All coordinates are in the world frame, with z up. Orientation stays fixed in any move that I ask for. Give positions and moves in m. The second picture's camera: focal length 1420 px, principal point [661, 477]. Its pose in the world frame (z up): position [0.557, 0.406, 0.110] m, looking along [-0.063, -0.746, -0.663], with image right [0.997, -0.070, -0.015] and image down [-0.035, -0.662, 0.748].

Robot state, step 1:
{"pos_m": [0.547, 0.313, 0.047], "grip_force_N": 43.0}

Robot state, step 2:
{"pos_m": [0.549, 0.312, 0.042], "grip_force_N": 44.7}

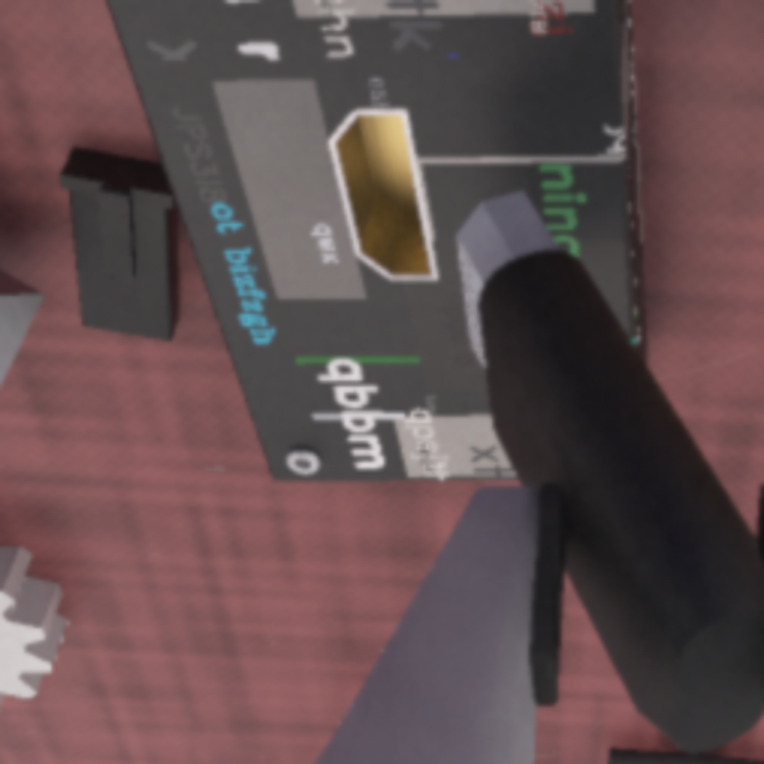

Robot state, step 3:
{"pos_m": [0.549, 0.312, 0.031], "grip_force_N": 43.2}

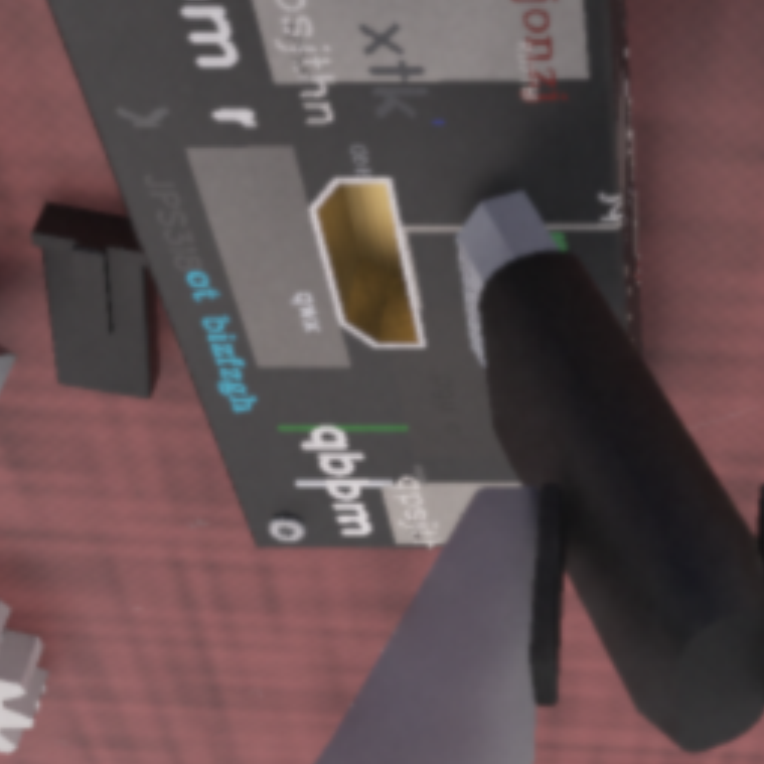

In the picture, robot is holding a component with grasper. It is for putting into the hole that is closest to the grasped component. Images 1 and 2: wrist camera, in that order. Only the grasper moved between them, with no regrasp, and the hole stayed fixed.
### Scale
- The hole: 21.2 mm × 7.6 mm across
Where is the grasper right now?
[0.549, 0.312, 0.031]
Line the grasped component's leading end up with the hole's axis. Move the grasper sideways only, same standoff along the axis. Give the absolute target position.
[0.536, 0.313, 0.031]
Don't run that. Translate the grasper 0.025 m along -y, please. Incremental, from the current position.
[0.000, -0.025, 0.000]
